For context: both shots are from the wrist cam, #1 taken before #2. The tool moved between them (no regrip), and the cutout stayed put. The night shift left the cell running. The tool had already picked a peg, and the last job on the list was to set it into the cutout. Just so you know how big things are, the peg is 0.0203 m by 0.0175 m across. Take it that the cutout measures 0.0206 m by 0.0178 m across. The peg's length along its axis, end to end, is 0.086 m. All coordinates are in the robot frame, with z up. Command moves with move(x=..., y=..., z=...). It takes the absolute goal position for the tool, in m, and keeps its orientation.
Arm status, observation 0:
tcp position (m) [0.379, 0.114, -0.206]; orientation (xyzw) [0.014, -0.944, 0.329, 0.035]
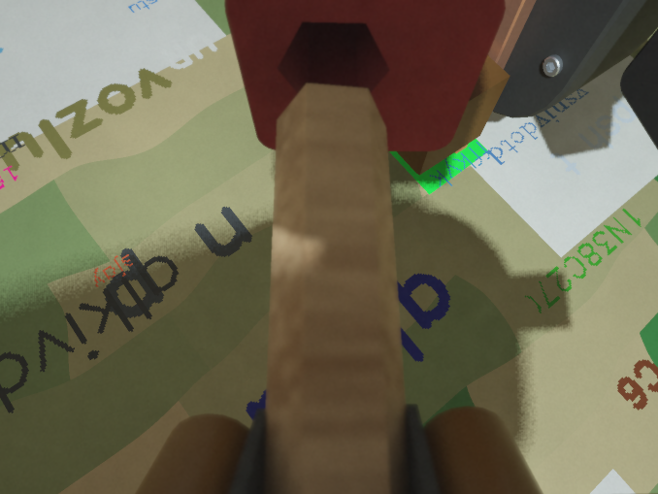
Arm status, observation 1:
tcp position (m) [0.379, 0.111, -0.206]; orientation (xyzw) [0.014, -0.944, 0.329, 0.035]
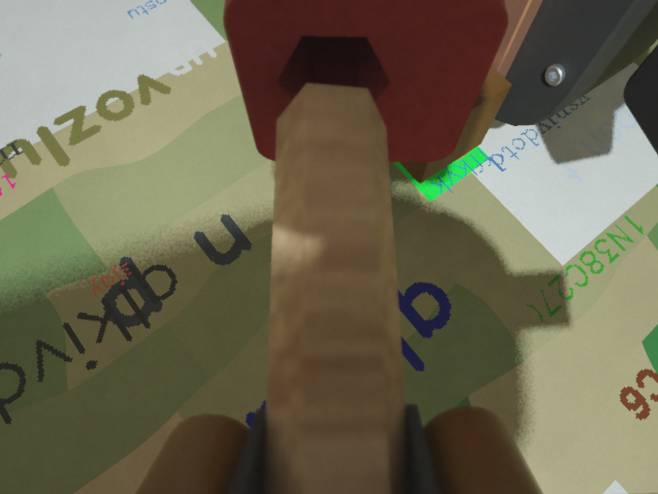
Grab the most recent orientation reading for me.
[0.014, -0.944, 0.329, 0.035]
